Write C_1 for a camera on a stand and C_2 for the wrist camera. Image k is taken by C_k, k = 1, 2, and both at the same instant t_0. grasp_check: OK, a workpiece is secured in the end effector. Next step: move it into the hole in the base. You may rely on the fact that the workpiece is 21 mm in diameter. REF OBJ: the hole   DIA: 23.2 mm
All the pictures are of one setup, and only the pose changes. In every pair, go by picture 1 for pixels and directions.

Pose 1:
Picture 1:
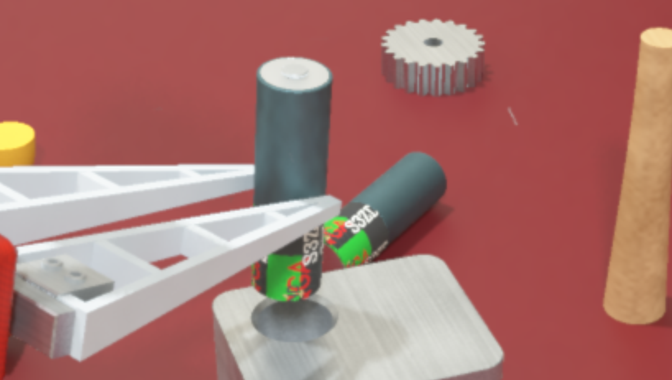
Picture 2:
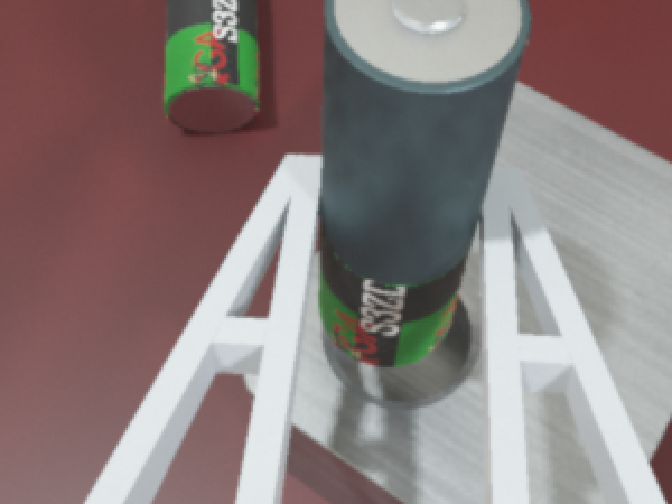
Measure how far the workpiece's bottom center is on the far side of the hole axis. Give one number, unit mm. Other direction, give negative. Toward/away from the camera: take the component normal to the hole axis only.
1.7

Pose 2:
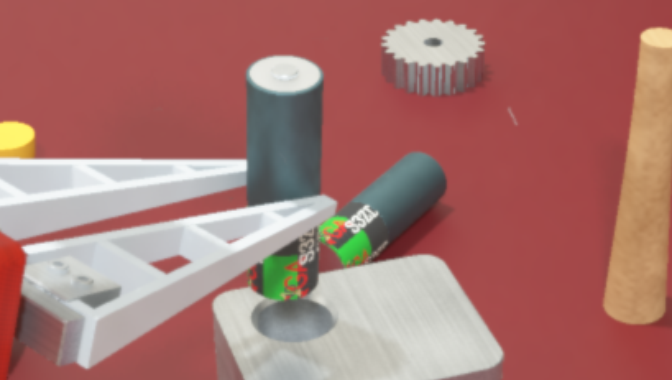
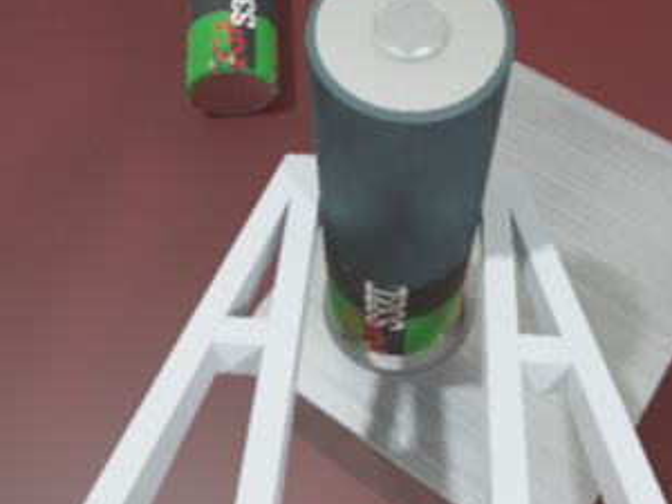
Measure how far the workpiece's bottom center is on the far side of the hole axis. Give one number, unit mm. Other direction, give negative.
-3.4

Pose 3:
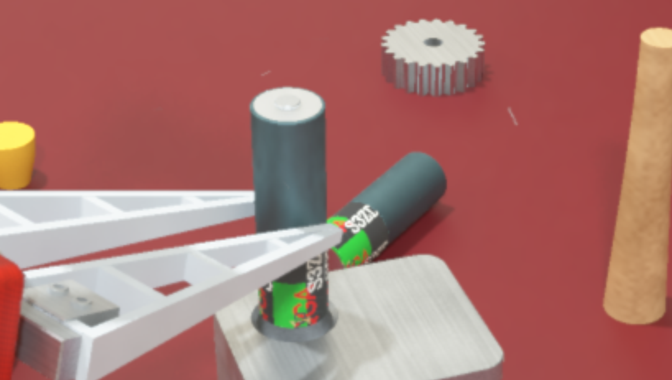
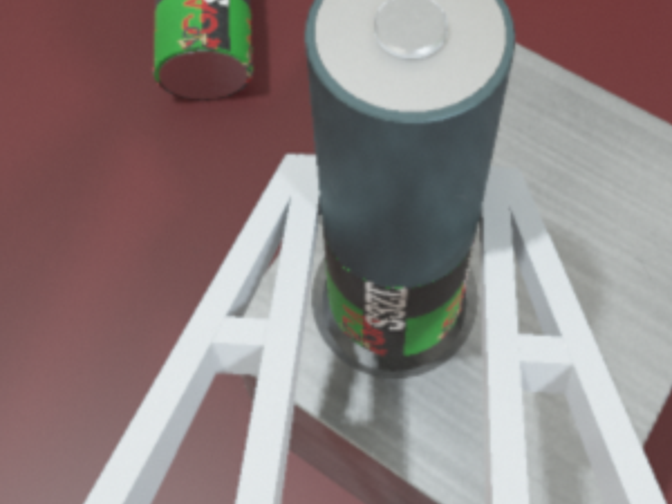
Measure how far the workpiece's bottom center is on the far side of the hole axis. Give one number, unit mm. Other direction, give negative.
-0.3
